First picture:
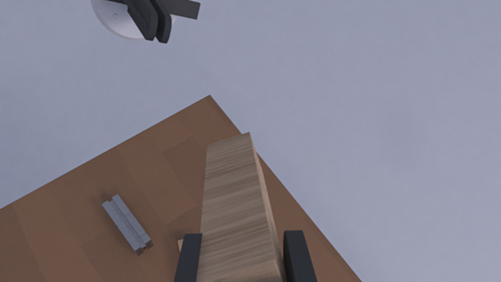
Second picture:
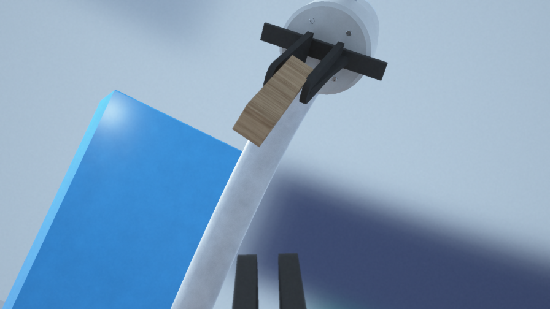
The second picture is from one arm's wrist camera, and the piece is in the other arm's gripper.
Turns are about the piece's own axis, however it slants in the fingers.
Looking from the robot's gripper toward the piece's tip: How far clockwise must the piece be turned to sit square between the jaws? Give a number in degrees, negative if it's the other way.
16.4
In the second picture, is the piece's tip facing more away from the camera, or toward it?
toward
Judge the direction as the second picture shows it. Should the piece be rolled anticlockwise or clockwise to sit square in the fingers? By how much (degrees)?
anticlockwise, 16.4°
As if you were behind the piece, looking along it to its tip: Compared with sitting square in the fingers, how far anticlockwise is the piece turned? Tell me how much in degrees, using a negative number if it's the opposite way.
16.4
